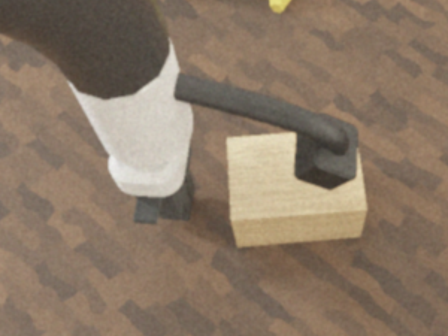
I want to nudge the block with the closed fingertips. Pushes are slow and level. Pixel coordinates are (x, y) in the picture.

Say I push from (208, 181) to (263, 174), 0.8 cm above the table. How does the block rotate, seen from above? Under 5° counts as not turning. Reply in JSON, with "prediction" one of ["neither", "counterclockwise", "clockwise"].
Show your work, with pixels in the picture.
In the picture, it goes mostly right.
The center of mass is at (295, 188). Projected to the push's height, it's at (295, 198).
The push's line passes above the center of mass.
Pushing right, above the center of mass, turns it clockwise.
Answer: {"prediction": "clockwise"}
